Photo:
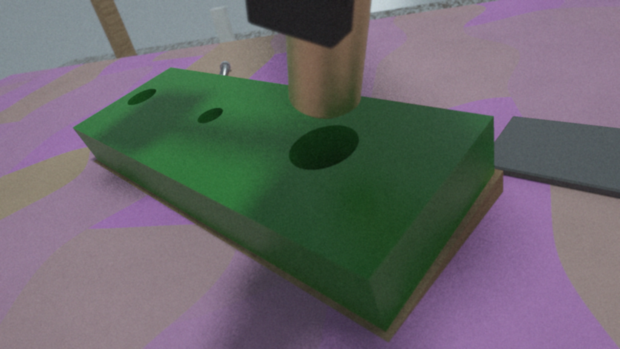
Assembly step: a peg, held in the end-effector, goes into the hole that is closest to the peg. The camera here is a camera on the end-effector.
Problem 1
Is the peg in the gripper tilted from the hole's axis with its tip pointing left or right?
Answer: left
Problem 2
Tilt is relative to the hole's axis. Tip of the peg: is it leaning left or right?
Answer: Left.
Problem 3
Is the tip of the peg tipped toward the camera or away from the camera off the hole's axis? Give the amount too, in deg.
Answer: 12 deg away
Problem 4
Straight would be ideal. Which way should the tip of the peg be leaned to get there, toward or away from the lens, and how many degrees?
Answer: Toward the lens, 12°
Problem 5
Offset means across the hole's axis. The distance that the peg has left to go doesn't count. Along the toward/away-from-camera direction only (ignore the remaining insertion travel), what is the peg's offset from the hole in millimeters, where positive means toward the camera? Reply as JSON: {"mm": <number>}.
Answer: {"mm": 4.0}
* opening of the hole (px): [323, 146]
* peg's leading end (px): [324, 100]
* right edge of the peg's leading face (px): [351, 97]
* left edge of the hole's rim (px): [288, 157]
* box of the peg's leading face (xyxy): [296, 84, 352, 118]
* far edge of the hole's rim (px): [318, 128]
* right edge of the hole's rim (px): [358, 135]
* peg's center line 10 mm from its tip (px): [325, 68]
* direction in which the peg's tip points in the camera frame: [0.00, 0.67, 0.74]
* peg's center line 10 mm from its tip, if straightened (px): [314, 66]
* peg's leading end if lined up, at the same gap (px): [307, 99]
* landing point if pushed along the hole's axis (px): [339, 149]
